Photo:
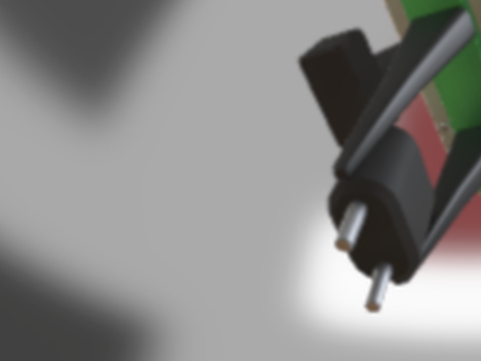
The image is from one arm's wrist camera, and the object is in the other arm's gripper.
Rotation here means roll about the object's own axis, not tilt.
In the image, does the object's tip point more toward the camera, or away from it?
toward
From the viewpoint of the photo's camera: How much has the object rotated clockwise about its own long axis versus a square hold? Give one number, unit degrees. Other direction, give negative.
5
